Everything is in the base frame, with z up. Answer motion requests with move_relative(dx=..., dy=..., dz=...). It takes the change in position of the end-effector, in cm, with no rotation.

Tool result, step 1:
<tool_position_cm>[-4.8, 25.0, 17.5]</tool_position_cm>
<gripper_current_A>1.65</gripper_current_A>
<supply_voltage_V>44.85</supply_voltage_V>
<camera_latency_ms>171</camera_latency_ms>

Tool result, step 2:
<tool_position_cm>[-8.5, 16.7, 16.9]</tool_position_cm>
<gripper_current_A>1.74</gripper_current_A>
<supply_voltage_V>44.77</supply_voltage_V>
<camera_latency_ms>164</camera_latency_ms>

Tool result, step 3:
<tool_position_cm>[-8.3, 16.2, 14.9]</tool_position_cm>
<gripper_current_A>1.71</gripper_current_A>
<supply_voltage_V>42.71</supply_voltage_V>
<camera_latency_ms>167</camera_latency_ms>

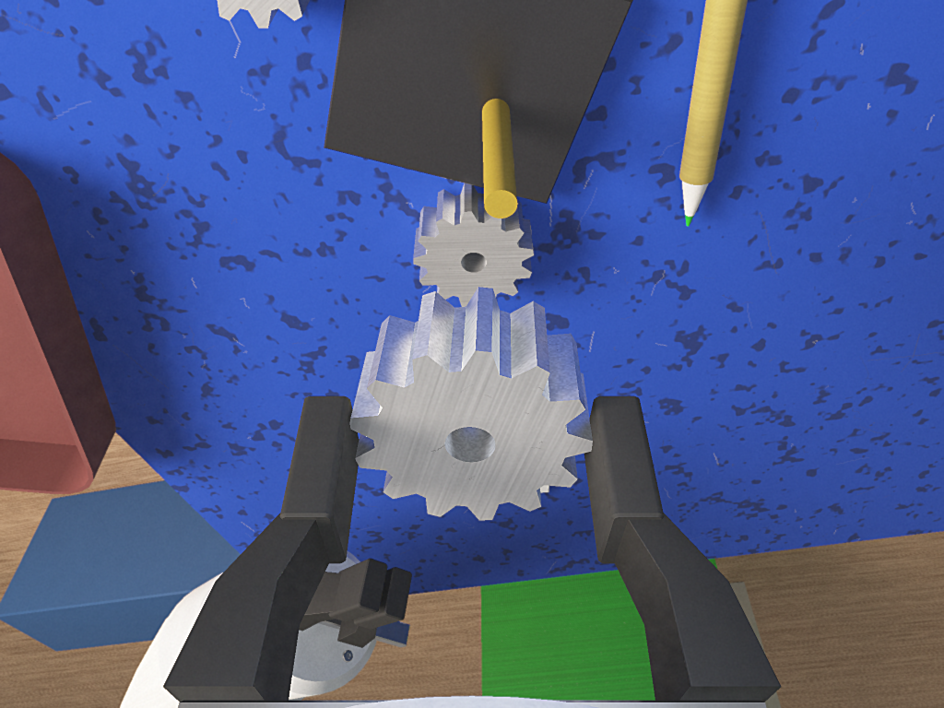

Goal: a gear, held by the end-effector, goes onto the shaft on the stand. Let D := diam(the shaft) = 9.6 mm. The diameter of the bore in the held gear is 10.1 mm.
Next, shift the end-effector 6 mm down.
move_relative(dx=0.0, dy=0.0, dz=-0.6)
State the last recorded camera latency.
167 ms
